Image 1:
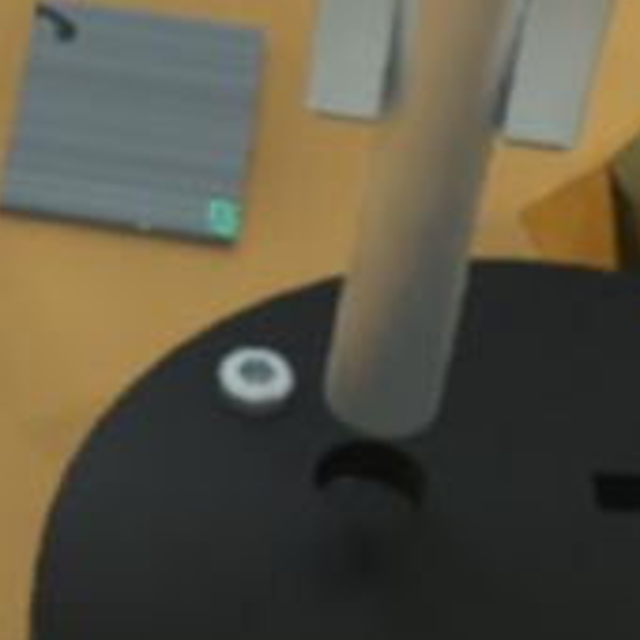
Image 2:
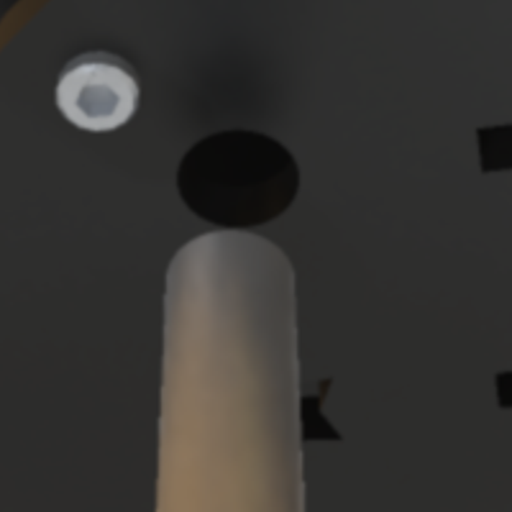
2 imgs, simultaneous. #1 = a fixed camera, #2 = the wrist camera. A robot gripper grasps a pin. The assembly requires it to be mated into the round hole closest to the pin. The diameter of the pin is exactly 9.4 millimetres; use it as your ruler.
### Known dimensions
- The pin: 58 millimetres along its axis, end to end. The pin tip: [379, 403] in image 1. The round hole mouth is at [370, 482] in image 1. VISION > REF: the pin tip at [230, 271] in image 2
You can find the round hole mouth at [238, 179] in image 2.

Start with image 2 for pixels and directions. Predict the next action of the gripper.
Shift the pin 0.6 mm to the right. Then guide it straight in.
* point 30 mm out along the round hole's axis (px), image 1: [423, 226]
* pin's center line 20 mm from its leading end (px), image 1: [415, 229]
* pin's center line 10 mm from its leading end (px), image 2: [230, 375]
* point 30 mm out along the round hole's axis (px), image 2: [239, 494]
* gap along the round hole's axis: 9.8 mm
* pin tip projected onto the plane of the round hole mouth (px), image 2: [230, 181]
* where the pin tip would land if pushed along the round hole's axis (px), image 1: [363, 483]
